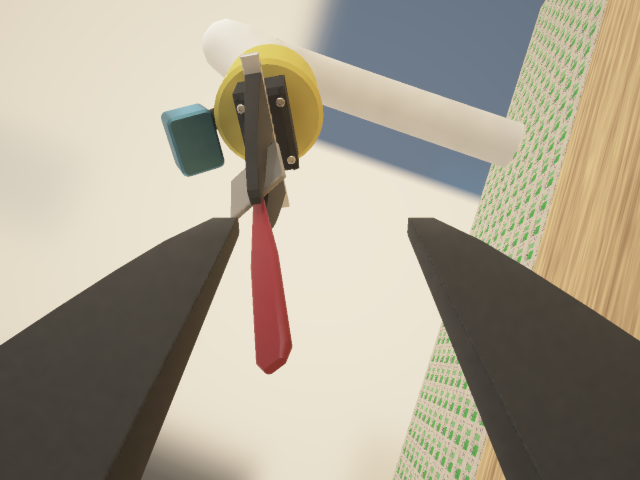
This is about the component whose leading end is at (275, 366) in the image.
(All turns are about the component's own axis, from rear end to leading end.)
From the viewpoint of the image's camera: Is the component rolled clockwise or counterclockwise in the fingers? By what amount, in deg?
counterclockwise, 32°
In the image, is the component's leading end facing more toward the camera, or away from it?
toward
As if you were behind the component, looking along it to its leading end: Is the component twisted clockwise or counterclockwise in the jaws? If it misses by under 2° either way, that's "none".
clockwise
